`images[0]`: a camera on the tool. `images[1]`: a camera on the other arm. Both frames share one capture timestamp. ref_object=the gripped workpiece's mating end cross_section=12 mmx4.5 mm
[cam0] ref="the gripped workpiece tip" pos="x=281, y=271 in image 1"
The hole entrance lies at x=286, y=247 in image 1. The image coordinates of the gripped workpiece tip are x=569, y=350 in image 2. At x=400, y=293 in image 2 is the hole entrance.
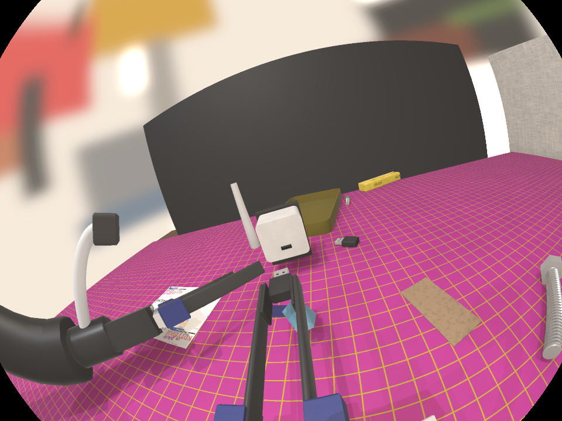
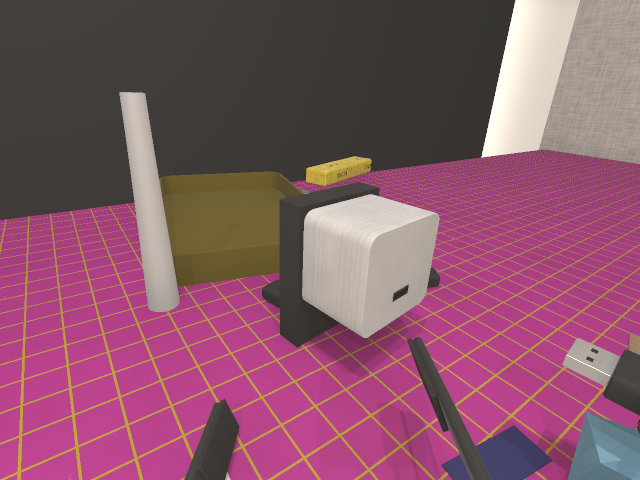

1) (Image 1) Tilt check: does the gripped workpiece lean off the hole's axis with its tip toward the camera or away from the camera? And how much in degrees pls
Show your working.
Tip at x=281, y=271
30 mm back along its center line: x=281, y=294
If it were straight, that would be at x=282, y=294
The difference has a component of 0.8 px away from the camera
At about 1.09 px/mm, that's 0.8 / 1.09 = 0.7 mm
Its back end leans asin(0.7 / 30) = 1° that way, so its tip points toward the camera
Answer: toward, 1°
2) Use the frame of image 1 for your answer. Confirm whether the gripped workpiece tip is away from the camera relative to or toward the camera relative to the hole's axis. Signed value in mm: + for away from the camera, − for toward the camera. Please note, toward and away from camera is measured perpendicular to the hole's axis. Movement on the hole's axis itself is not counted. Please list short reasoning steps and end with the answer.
Image 1: tip at x=281, y=271, hole at x=286, y=247
Image 2: tip at x=569, y=350, hole at x=400, y=293
Let g be the gap along the axis, d the offset away from image 1's camera, and s the offset to the right in image 1
s ≈ -6.0 mm
In image 1 it looks 19.8 mm out along the axis: 0.43 g + 0.9 d + 0.03 s = 19.8
In image 2 it looks 56.5 mm out along the axis: 0.9 g + 0.15 d + 0.41 s = 56.5
Solving: g = 67.2 mm, d = -9.9 mm
Answer: -9.9
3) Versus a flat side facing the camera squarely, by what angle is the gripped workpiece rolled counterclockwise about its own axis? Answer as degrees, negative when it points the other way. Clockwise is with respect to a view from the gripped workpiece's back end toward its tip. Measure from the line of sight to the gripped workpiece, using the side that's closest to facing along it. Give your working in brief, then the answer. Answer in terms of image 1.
Across its tip, its midline runs from x=274, y=273 to x=288, y=269
Square to the camera, that would run from x=274, y=271 to x=288, y=271
So it's rolled about 20° counterclockwise
Answer: +20
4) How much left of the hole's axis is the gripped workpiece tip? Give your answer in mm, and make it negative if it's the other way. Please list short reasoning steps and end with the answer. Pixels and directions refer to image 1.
Tip at x=281, y=271, hole at x=286, y=247
Gap along the axis ≈ 67.2 mm
Pushed straight in, it lands at x=280, y=239
Its miss has a component of 5.3 px left
Scale that way ≈ 0.88 px/mm
Offset = 5.3 / 0.88 = 6.0 mm
Answer: +6.0
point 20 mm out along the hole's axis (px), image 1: x=287, y=255
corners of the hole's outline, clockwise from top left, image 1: x=280, y=246, x=291, y=244, x=292, y=247, x=281, y=250
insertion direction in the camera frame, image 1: [-0.01, -0.26, 0.97]
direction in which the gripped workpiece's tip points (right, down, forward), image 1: [0.00, -0.28, 0.96]
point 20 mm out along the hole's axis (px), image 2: x=439, y=311
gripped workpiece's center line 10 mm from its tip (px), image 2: x=606, y=368
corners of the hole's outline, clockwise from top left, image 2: x=393, y=293, x=408, y=284, x=407, y=292, x=392, y=301
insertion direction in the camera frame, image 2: [-0.69, -0.31, 0.65]
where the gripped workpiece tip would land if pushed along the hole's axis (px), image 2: x=399, y=274
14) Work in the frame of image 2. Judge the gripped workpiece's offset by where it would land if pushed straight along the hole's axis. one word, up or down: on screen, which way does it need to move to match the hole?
down
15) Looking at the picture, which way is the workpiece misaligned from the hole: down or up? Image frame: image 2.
Up
